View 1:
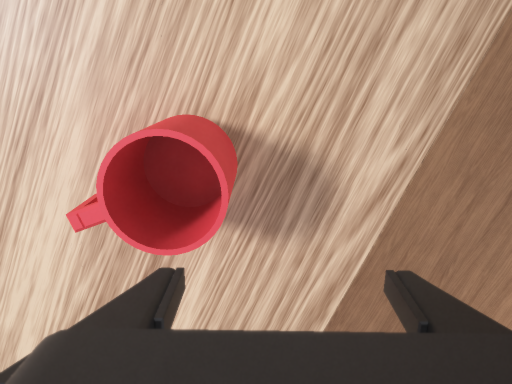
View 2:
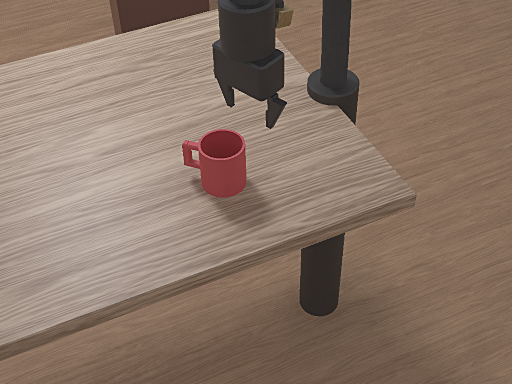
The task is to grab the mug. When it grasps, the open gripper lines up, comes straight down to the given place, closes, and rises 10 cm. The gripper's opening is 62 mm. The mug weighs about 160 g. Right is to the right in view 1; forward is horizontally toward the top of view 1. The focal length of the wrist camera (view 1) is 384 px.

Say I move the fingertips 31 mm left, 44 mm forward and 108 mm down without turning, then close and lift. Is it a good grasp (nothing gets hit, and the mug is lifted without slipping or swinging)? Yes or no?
No

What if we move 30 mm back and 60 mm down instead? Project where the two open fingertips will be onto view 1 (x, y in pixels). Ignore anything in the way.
(212, 271) and (340, 273)

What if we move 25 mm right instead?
(264, 278) and (464, 280)

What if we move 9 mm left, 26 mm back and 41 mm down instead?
(186, 285) and (329, 286)

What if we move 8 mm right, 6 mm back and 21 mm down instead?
(218, 265) and (387, 267)

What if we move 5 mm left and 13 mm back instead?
(171, 314) and (363, 316)

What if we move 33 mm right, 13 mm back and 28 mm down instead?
(283, 273) and (443, 275)

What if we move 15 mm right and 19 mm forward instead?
(231, 221) and (440, 223)
